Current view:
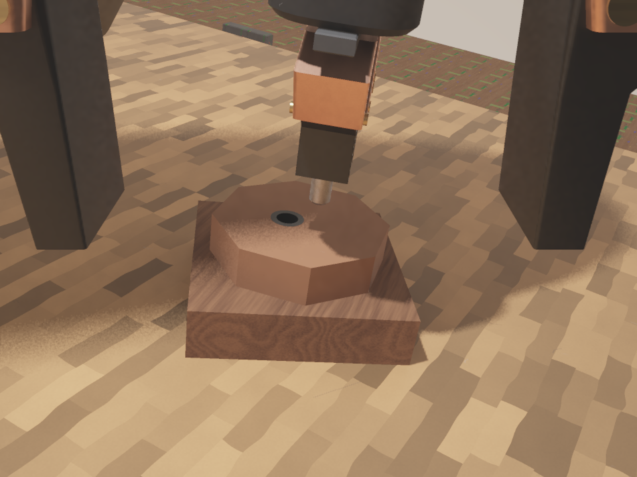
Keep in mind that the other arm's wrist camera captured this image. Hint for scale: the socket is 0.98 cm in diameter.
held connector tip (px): (319, 201)
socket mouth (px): (287, 218)
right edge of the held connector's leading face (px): (326, 202)
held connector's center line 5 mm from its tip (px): (320, 191)
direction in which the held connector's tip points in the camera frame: [-0.13, 0.86, 0.49]
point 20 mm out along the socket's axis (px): (292, 177)
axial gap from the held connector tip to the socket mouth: 11.0 mm
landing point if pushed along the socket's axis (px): (315, 224)
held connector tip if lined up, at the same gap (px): (290, 196)
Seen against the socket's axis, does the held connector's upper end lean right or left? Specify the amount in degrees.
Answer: 0.0°
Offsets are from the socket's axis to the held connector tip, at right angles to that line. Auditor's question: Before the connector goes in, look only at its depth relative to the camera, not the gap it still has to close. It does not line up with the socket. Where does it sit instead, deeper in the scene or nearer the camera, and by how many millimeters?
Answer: Nearer the camera, 1.7 mm
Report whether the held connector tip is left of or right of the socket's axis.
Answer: right
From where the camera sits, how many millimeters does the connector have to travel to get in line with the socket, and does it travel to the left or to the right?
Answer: 12.8 mm, to the left
